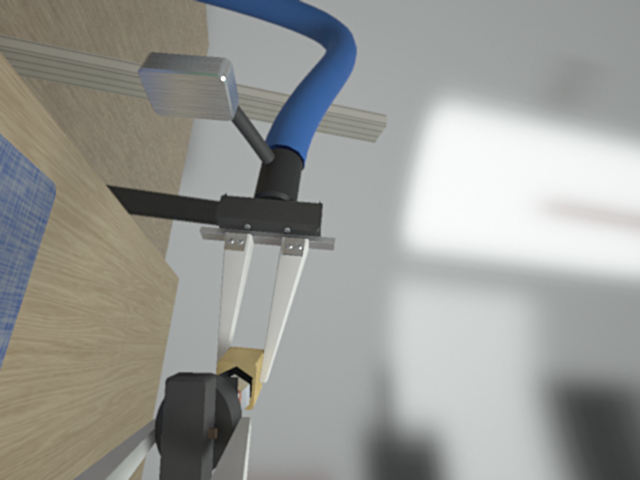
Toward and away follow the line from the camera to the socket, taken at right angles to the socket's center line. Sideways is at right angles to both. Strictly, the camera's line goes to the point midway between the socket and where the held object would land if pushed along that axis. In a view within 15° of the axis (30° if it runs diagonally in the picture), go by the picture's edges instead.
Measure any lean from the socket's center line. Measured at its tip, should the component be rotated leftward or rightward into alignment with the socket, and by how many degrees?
Leftward, 9°
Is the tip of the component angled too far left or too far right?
Too far right
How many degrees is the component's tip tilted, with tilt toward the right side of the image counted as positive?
9°
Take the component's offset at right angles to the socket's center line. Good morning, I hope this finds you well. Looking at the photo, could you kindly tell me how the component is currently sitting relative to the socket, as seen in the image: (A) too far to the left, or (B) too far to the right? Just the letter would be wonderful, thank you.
B
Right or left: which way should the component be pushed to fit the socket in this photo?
It should be pushed to the left.
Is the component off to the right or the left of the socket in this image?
The right
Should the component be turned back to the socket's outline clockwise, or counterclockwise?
clockwise
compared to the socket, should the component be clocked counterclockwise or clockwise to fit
clockwise
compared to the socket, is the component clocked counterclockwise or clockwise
counterclockwise
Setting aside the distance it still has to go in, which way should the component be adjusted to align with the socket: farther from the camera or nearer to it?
Farther
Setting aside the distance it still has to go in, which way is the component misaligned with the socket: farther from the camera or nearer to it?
Nearer
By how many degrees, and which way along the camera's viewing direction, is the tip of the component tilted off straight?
5° away from the camera
